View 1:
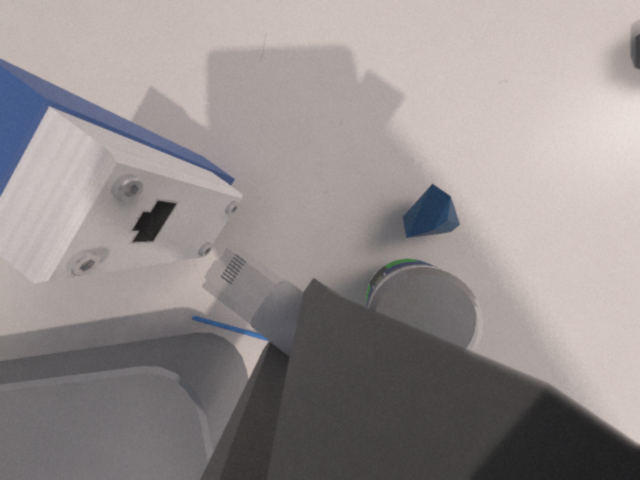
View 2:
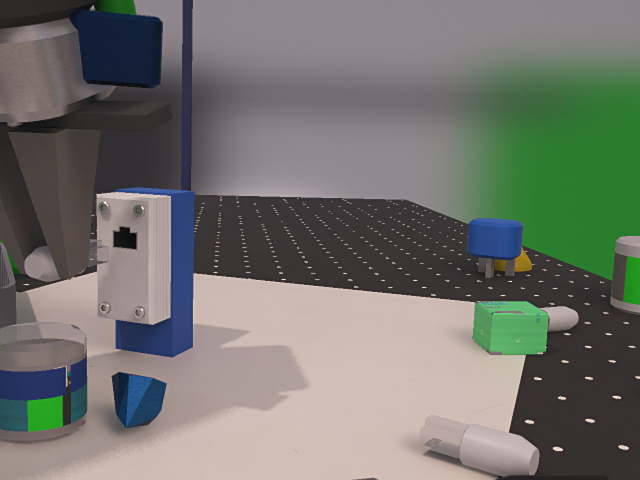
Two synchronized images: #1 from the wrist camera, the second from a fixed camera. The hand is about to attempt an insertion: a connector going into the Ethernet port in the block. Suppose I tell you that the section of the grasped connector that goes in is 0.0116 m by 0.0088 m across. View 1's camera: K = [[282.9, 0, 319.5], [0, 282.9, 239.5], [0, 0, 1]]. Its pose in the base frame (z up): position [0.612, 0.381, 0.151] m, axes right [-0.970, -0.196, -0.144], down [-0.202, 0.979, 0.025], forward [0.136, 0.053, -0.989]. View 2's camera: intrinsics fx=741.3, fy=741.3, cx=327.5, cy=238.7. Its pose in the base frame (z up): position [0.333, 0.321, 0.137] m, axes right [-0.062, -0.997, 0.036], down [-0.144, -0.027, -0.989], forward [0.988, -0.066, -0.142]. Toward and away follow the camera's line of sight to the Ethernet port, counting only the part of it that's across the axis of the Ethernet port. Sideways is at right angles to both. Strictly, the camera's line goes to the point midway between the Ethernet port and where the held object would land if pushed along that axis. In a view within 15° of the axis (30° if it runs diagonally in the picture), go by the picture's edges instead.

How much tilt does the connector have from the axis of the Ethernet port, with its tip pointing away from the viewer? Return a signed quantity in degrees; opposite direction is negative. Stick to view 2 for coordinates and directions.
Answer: 0
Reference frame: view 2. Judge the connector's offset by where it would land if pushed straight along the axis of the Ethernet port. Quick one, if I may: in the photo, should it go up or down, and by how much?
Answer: Up, 2.9 mm
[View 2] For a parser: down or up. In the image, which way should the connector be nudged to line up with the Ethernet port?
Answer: up
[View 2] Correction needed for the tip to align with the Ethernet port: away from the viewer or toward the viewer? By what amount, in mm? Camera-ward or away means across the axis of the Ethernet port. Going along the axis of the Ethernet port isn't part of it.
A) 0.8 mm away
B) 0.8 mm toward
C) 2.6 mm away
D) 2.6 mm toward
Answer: B
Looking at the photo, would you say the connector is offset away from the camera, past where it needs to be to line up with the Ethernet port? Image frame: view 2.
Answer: Yes
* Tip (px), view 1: (220, 265)
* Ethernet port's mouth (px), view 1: (155, 221)
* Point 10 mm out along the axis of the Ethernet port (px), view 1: (185, 245)
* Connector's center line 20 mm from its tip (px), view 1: (283, 313)
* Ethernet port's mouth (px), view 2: (124, 240)
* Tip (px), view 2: (97, 252)
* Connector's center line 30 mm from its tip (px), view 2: (47, 263)
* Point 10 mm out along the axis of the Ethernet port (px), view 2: (110, 242)
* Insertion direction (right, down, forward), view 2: [0.34, -0.12, 0.93]
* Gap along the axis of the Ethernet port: 19.0 mm
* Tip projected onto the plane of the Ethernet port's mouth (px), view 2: (124, 246)
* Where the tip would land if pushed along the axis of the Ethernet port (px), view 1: (163, 222)
